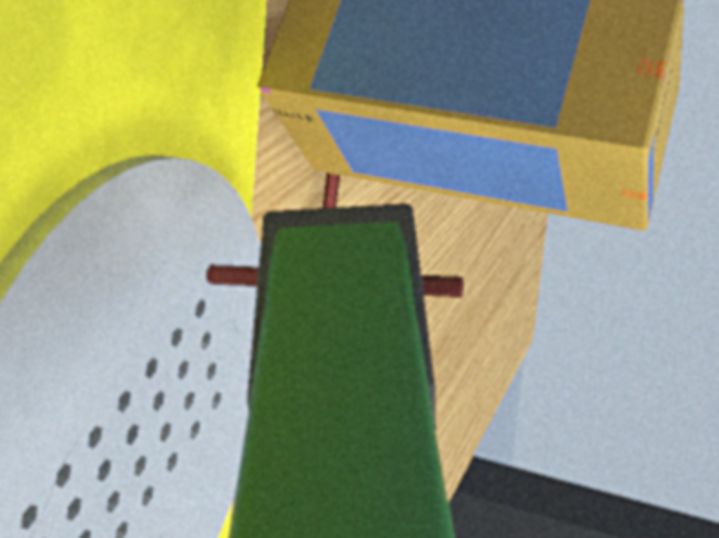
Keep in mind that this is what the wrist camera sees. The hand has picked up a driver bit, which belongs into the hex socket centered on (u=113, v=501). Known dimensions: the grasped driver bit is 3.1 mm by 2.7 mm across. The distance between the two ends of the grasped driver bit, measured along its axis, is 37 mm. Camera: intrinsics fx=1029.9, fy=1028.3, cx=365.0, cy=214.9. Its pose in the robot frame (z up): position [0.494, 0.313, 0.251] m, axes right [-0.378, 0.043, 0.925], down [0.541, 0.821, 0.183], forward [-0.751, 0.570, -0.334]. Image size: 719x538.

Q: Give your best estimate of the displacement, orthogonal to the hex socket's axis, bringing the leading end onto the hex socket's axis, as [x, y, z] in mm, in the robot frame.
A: [23.5, 25.9, 0.0]

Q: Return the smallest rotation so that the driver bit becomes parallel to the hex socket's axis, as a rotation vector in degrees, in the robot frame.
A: [-4, 10, 0]

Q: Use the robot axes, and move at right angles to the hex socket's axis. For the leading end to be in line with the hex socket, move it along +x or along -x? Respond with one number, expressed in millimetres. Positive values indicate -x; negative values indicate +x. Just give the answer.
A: -23.5

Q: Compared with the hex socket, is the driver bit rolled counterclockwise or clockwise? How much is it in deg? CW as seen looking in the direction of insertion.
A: Unclear from this view: somewhere between 12° clockwise and 28° counterclockwise. A closer look or another angle would help.

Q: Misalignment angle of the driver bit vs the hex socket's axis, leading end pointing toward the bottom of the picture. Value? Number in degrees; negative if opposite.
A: 10

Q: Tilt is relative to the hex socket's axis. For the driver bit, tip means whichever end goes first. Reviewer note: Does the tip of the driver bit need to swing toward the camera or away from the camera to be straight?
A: The tip needs to swing 3° away from the camera.

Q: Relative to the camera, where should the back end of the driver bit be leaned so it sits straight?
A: Toward the camera

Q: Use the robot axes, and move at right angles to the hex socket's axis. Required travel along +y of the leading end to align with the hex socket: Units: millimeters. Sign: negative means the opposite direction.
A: 25.9

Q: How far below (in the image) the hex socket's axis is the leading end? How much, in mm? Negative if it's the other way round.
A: -34.6
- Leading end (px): (208, 274)
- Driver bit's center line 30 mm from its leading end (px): (412, 284)
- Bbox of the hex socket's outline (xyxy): [106, 490, 119, 513]
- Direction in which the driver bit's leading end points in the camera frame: [-0.97, -0.03, 0.24]
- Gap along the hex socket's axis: 6.4 mm
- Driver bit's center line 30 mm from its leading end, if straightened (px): (403, 319)
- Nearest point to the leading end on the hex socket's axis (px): (151, 514)
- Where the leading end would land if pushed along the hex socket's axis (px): (170, 265)
